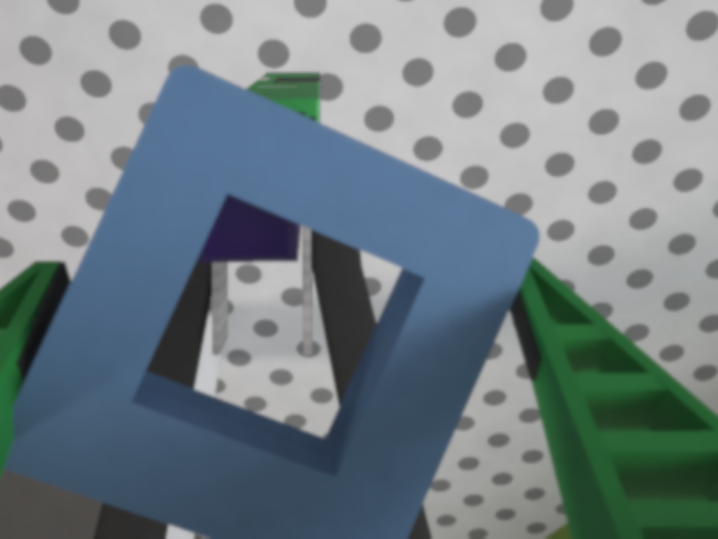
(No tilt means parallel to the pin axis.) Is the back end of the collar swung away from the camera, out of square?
No

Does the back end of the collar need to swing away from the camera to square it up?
Yes

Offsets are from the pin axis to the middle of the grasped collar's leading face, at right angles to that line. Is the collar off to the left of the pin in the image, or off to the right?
It's off to the right.

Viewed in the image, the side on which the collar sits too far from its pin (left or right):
Right

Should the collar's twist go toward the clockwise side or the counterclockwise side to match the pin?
counterclockwise

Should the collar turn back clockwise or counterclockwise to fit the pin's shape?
counterclockwise

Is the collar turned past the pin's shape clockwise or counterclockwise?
clockwise

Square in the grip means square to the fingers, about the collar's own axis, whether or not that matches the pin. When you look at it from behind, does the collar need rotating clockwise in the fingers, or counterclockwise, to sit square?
counterclockwise

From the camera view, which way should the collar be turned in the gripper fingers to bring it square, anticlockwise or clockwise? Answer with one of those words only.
anticlockwise

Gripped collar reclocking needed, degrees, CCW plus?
+25.3°

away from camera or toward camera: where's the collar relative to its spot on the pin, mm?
away from camera, 9.3 mm

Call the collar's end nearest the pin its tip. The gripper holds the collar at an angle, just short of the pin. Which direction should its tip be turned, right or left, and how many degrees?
Right, 7.2 degrees

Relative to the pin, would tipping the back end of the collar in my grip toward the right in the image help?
No
